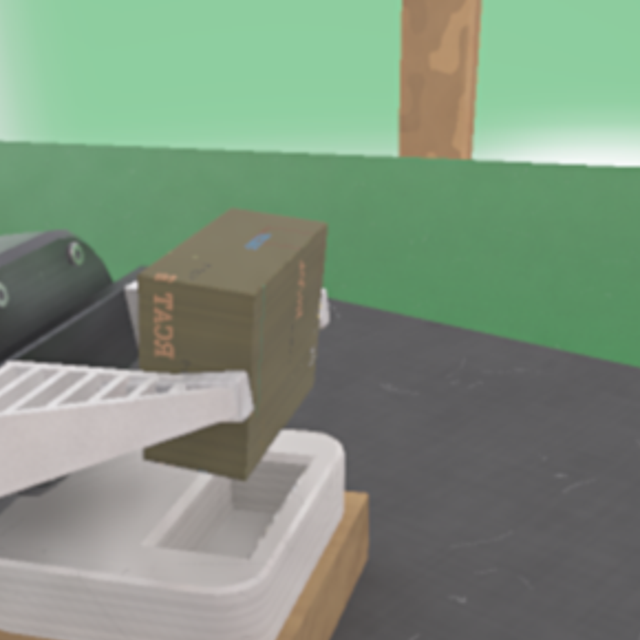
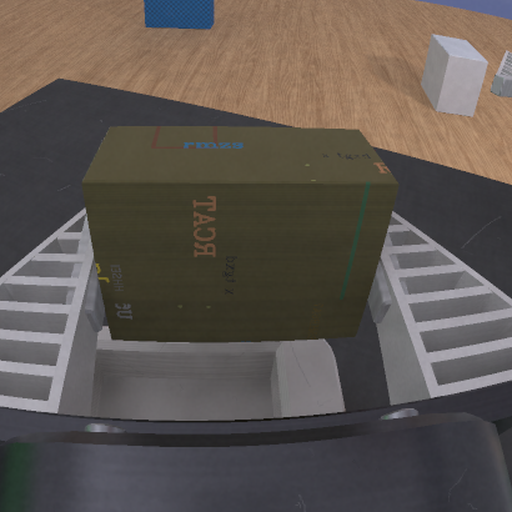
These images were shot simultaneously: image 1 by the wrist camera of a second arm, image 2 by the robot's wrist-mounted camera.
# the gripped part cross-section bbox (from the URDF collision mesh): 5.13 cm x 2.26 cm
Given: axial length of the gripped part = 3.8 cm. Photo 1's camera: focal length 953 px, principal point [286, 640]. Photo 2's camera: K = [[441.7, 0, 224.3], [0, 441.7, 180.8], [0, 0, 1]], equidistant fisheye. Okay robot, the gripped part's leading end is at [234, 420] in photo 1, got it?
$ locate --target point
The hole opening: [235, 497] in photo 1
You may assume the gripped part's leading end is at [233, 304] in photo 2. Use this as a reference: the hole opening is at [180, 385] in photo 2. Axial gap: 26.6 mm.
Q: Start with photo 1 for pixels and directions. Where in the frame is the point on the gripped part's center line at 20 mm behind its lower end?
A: [238, 333]
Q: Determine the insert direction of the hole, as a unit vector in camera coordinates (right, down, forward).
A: [0.04, 0.81, 0.58]
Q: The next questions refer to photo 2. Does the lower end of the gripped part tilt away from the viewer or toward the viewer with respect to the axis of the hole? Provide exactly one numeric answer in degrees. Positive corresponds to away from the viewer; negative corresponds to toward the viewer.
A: -7
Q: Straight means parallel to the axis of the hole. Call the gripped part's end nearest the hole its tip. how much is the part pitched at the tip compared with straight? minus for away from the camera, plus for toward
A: +7°
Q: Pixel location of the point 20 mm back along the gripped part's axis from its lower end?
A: [236, 233]
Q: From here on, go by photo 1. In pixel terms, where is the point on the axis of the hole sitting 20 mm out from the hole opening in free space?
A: [229, 422]
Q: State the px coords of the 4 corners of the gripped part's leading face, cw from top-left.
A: [225, 370], [313, 386], [245, 482], [142, 461]
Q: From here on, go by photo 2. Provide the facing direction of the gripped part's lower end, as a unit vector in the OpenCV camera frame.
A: [-0.02, 0.87, 0.49]
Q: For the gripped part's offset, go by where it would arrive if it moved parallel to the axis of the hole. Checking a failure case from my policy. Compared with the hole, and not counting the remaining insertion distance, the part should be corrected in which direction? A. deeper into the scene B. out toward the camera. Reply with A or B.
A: B
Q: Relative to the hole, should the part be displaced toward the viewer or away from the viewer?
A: Toward the viewer
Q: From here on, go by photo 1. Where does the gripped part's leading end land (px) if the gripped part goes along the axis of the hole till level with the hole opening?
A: [243, 524]
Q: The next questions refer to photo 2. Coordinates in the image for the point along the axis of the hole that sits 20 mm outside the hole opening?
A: [174, 345]
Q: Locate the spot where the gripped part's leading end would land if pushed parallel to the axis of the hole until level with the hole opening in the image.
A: [230, 363]
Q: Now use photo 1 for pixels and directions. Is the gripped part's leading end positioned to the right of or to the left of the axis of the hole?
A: right
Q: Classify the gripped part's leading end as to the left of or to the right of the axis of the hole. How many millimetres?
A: 1.4 mm right
